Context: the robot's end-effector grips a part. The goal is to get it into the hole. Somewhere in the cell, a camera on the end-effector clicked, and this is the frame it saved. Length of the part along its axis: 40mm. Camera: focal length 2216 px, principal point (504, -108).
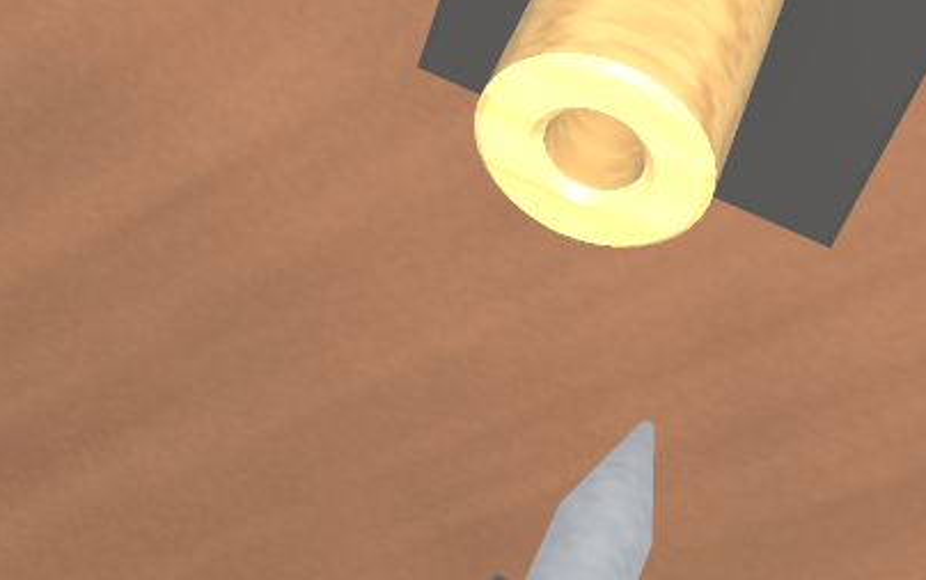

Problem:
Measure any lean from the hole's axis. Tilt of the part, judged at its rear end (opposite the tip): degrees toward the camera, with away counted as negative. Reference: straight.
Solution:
4°

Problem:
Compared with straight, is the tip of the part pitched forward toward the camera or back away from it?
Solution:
The tip is pitched back away from the camera.

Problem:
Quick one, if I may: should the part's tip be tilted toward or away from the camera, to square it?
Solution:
Toward

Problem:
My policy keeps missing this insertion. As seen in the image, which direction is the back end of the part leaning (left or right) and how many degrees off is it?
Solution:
Left, 3 degrees

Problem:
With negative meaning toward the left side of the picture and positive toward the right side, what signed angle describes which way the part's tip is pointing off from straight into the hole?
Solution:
+3°

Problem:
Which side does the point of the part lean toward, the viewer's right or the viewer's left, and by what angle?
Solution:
The viewer's right, 3°

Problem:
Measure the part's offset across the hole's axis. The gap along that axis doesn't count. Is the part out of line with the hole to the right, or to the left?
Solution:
right

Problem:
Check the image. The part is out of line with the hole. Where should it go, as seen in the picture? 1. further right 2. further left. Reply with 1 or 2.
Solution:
2

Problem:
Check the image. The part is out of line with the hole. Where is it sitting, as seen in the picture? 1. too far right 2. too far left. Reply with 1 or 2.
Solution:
1

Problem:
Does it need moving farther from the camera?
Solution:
No.

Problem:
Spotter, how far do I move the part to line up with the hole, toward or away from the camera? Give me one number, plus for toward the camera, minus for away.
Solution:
+9 mm
